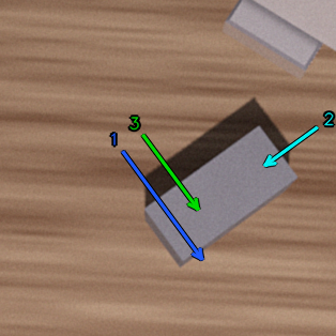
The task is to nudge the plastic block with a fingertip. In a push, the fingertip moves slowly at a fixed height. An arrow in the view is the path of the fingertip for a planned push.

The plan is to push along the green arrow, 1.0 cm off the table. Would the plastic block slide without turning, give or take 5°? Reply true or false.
false

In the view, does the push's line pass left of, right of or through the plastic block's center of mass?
Left of it

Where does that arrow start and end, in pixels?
From [143, 135] to [197, 208]
